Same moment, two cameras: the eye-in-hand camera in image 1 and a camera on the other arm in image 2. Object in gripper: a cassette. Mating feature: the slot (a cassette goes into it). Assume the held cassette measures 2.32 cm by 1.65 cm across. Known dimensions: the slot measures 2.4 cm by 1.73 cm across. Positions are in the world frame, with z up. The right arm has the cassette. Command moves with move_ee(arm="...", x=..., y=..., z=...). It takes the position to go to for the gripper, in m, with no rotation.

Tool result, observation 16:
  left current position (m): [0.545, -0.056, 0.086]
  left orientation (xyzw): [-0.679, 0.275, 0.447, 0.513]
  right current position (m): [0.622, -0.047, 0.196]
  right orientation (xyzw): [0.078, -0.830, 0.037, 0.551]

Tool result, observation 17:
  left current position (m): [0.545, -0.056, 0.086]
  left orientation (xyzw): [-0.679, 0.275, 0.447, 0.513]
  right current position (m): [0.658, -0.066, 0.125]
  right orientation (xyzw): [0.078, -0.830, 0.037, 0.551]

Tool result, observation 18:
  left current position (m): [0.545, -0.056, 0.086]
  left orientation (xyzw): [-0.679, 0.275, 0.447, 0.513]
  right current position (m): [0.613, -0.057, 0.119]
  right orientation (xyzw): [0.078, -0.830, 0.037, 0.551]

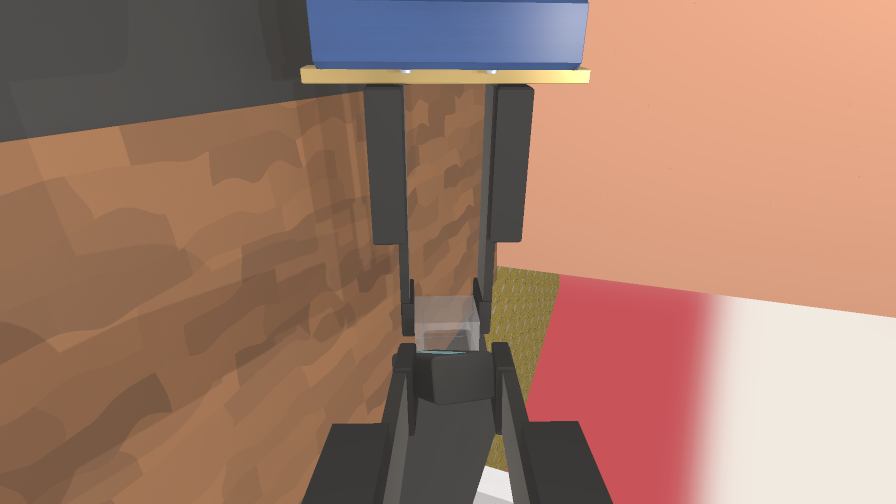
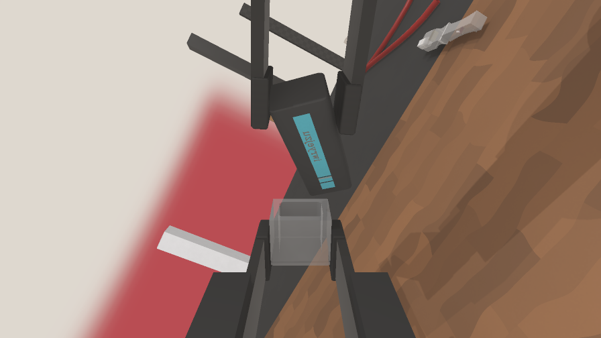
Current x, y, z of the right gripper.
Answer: [0.613, -0.057, 0.119]
